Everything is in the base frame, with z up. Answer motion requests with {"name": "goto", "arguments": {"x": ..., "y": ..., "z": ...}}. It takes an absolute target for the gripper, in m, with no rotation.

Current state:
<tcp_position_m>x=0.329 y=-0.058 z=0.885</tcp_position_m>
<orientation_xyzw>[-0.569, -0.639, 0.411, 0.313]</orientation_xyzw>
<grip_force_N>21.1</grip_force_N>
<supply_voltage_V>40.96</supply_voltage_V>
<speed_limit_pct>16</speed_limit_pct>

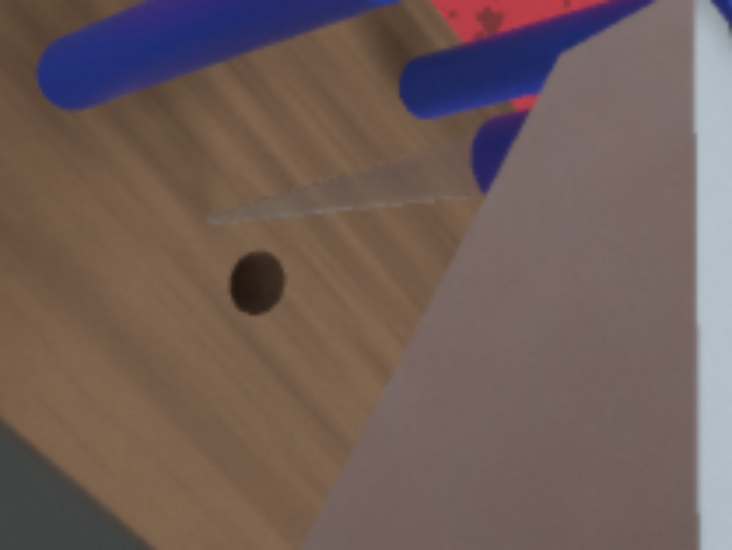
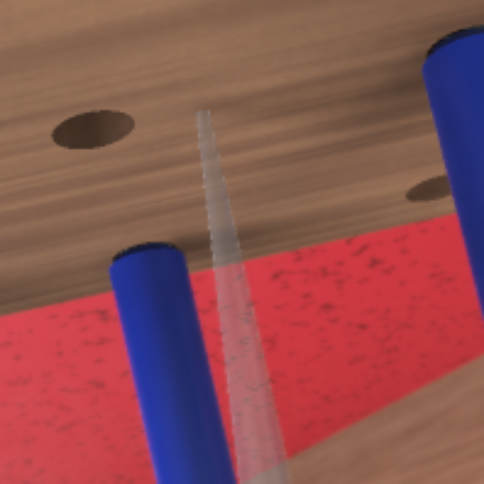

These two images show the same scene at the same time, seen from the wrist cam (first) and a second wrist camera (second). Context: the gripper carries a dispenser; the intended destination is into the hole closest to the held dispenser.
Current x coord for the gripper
0.329 m
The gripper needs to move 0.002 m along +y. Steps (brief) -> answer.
Now at x=0.329 y=-0.058 z=0.885
Move by x=0.000 y=0.002 z=0.000
x: 0.329 + 0.000 = 0.329
y: -0.058 + 0.002 = -0.056
z: 0.885 + 0.000 = 0.885
Answer: {"name": "goto", "arguments": {"x": 0.329, "y": -0.056, "z": 0.885}}
